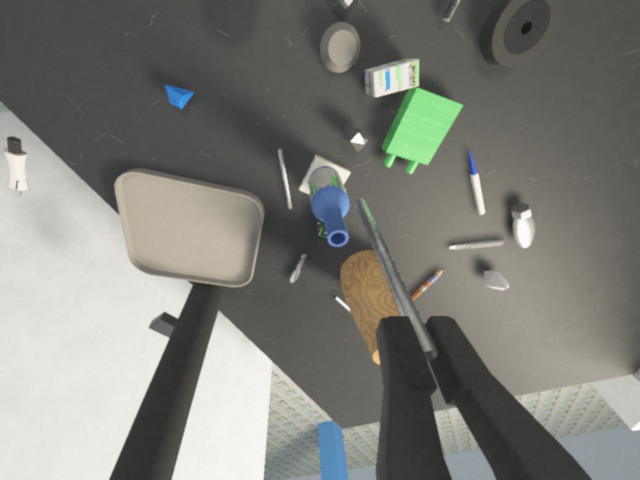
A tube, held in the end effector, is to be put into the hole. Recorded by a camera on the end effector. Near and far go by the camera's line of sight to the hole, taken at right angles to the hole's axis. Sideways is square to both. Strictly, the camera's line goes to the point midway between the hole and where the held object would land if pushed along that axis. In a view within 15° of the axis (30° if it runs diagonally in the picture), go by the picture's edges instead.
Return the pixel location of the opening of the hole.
(338, 238)

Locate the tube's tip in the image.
(359, 202)

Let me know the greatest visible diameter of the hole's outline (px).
15 px

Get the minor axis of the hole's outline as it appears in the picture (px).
12 px

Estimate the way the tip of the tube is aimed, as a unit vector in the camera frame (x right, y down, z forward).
[-0.04, -0.59, 0.81]

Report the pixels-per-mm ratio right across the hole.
1.3

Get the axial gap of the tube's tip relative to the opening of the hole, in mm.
0.4 mm

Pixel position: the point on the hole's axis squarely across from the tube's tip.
(338, 239)

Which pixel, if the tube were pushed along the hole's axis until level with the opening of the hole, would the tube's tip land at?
(359, 202)

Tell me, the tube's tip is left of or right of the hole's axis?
right

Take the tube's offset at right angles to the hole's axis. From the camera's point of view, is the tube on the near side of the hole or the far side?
The near side.
